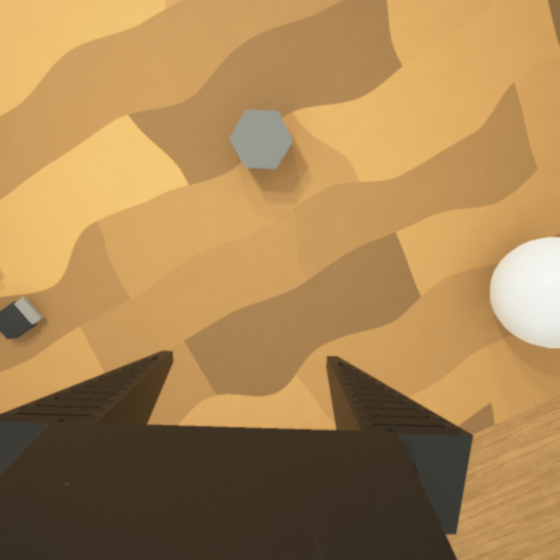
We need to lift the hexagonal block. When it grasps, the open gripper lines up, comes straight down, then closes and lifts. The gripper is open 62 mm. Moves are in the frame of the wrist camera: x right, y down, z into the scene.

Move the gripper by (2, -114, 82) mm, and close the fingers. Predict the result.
It's held firmly, and lifts cleanly.

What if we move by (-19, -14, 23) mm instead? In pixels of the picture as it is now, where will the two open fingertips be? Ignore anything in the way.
(145, 315) and (280, 320)
